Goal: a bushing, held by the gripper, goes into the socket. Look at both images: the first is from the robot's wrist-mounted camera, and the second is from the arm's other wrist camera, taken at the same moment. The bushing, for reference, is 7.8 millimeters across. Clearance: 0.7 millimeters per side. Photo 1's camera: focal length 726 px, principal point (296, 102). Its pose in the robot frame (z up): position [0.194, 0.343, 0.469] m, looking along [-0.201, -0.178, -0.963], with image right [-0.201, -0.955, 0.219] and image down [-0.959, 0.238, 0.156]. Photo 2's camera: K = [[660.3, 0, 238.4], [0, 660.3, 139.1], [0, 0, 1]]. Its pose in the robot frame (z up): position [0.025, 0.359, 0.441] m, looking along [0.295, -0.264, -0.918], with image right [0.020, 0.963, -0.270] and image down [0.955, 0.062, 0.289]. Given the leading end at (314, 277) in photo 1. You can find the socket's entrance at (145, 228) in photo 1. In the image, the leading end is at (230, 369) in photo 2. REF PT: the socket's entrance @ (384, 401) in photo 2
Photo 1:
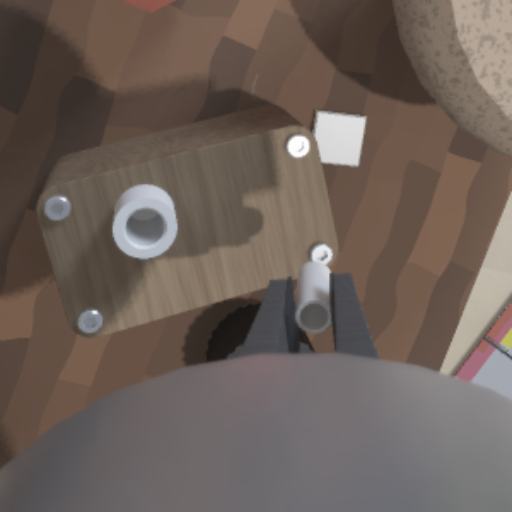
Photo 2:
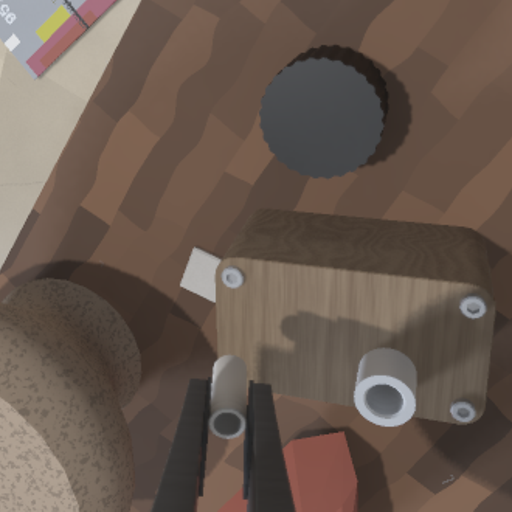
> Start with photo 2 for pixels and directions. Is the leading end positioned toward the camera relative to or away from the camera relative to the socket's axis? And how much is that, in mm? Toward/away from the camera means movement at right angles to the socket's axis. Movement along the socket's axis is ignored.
Toward, 8.5 mm

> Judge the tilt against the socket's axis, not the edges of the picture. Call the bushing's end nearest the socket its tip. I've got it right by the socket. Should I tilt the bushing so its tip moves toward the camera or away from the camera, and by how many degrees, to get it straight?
Tip toward the camera, 3°

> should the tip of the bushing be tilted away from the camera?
no
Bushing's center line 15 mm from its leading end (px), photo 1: (314, 309)
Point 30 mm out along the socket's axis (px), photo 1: (148, 277)
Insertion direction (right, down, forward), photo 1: [-0.22, -0.16, 0.96]
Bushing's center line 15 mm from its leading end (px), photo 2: (227, 413)
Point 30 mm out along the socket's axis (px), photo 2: (374, 494)
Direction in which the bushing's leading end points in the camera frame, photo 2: [0.02, -0.30, 0.95]
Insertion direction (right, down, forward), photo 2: [0.27, -0.29, 0.92]
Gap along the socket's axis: 17.9 mm
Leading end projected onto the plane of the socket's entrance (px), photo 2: (249, 327)
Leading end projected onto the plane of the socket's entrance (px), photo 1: (297, 249)
